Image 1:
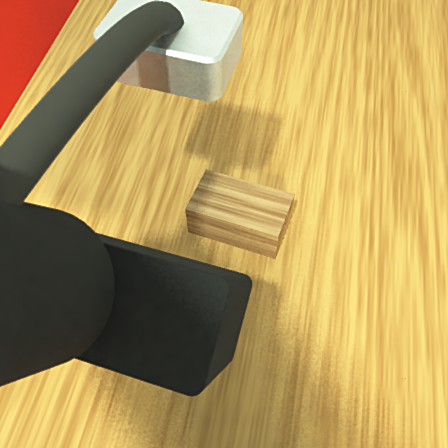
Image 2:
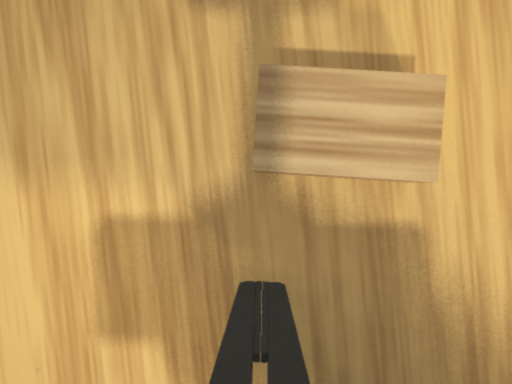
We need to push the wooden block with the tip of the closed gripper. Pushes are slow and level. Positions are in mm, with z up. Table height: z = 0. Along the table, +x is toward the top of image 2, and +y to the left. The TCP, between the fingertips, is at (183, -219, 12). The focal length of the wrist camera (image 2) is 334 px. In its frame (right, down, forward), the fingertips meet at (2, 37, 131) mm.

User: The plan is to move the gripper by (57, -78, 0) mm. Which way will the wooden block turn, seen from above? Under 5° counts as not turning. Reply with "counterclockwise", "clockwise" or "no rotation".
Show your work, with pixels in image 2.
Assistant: The push goes from (262, 285) to (466, 139).
In image 2, it goes mostly right.
The center of mass is at (339, 129).
The push's line passes below the center of mass.
Pushing right, below the center of mass, turns it counterclockwise.
Answer: counterclockwise

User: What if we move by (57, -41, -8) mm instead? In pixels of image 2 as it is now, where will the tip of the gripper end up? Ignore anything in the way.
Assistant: (363, 140)

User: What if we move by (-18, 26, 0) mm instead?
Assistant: (197, 330)

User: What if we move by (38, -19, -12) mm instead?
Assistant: (307, 189)
